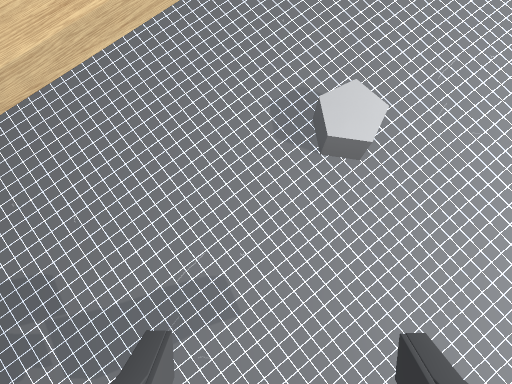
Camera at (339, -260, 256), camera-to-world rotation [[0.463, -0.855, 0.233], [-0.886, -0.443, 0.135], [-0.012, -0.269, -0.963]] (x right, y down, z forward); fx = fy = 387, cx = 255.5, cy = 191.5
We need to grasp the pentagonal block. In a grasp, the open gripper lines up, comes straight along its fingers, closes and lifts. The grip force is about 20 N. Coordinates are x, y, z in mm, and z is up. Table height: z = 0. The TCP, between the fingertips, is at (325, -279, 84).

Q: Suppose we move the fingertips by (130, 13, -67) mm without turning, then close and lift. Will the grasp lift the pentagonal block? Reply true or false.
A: true

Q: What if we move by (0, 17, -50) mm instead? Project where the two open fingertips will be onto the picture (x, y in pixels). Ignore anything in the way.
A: (167, 326) and (336, 327)

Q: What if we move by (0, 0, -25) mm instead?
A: (185, 346) and (378, 348)
